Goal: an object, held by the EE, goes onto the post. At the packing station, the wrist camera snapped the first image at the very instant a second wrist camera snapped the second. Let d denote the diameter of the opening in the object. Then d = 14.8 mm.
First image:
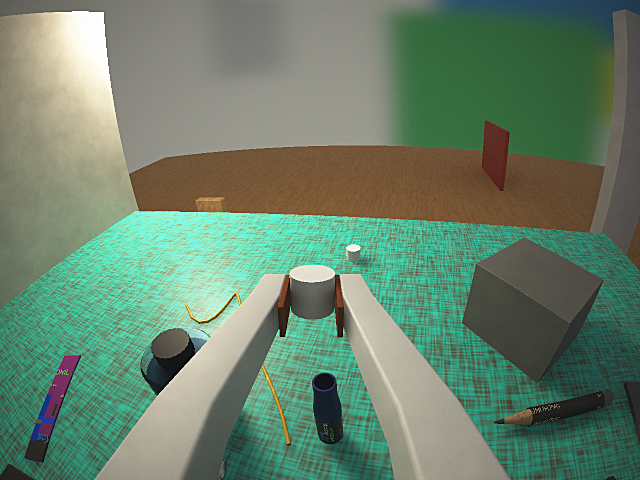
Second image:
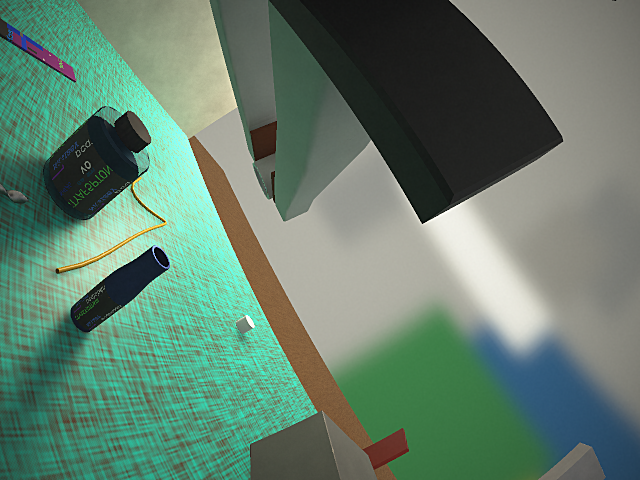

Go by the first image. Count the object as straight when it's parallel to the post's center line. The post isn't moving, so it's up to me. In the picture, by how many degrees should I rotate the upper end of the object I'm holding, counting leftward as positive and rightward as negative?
5°
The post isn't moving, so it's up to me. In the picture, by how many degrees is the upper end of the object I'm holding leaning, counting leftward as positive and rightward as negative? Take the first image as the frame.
-5°
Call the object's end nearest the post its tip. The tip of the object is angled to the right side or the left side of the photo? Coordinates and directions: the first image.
It is angled to the left side.
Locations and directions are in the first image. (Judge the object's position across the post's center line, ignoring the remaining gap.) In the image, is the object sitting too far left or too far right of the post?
Left
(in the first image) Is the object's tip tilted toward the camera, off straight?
Yes.
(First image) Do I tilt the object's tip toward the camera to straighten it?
No.
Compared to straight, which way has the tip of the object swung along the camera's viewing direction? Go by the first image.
Toward the camera
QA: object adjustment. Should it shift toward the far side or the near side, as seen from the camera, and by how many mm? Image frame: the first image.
Far side, 6.7 mm
